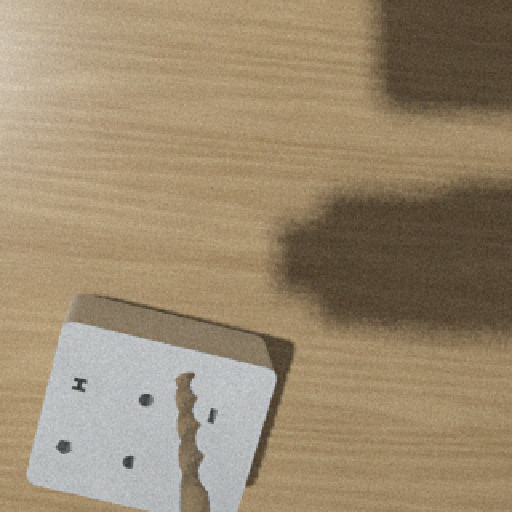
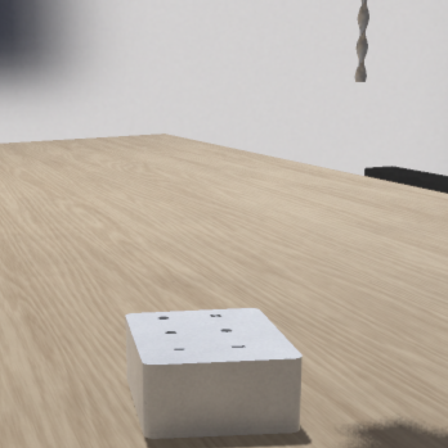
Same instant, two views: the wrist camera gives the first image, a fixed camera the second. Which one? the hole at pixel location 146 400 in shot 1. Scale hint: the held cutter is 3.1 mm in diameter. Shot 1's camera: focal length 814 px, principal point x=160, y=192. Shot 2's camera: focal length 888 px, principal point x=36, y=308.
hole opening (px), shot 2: x=226, y=330

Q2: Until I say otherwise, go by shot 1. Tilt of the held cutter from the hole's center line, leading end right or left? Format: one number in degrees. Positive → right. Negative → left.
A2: 0.0
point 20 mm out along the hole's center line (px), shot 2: x=227, y=264
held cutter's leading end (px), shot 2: x=360, y=82

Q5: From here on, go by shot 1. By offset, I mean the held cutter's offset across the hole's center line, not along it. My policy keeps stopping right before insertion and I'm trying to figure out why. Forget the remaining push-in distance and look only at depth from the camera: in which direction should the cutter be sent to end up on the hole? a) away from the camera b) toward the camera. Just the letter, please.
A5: a

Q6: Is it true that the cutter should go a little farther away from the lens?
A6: Yes
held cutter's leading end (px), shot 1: x=185, y=377
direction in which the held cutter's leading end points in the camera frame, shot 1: [0.00, -0.19, 0.98]

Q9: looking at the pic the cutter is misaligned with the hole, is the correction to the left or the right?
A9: to the left
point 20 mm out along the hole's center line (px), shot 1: x=144, y=441
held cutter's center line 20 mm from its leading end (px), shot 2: x=363, y=6
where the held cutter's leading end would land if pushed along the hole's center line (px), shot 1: x=175, y=251
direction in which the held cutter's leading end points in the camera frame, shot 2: [0.05, 0.96, 0.26]
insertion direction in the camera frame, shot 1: [0.00, -0.19, 0.98]

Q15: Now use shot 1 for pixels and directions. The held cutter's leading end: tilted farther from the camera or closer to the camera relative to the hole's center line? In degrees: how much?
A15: 0.0°
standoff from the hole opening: 70.0 mm
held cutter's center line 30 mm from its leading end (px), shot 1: x=193, y=491
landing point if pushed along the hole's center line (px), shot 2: x=349, y=322
